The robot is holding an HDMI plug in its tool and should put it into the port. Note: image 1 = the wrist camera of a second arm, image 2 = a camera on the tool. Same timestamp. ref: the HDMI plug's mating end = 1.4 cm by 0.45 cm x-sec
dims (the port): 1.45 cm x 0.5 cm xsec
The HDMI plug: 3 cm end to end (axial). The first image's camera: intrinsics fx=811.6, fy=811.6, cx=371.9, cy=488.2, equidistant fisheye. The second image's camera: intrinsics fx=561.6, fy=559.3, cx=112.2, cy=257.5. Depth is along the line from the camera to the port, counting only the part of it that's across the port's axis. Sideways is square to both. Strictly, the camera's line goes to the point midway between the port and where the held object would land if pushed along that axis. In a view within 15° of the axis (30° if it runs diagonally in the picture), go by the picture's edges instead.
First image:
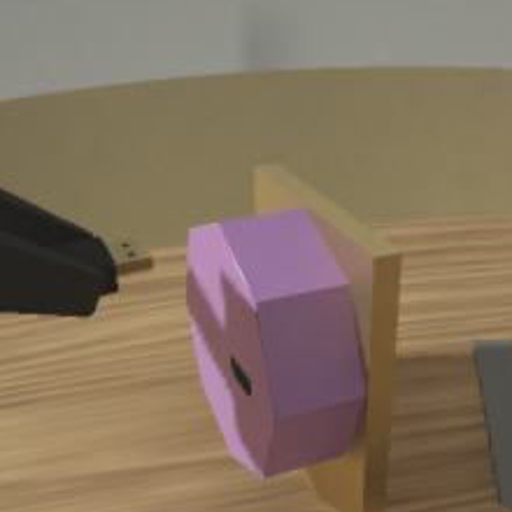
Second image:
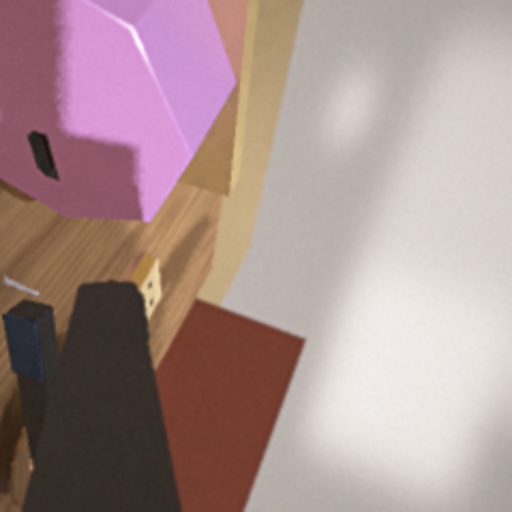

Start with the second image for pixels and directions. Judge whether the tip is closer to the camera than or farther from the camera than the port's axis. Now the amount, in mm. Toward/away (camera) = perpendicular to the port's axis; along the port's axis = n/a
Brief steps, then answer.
The second image: tip at (149, 272), port at (42, 155)
The first image: tip at (146, 255), port at (241, 377)
Let g be the gap along the axis, d the offset away from the second image's camera, and s the offset to the right in the second image
s ≈ 33.3 mm
In the second image it looks 5.3 mm out along the axis: 0.85 g + 0.52 d - 0.08 s = 5.3
In the first image it looks -32.9 mm across the axis (down is positive): 0.87 d - 0.49 s = -32.9
Solving: g = 21.0 mm, d = -19.1 mm
=> 19.1 mm closer
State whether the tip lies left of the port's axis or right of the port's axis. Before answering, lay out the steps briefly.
Tip at (149, 272), port at (42, 155)
Gap along the axis ≈ 21.0 mm
Pushed straight in, it lands at (191, 197)
Its miss has a component of 146.7 px right
Scale that way ≈ 4.41 px/mm
Offset = 146.7 / 4.41 = 33.3 mm
=> right
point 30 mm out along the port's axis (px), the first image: (130, 405)
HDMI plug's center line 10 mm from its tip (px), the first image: (104, 264)
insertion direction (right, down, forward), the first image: [0.88, -0.27, 0.38]
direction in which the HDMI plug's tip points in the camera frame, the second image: [0.45, -0.76, 0.46]
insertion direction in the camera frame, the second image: [0.46, -0.76, 0.46]
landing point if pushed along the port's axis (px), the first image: (232, 238)
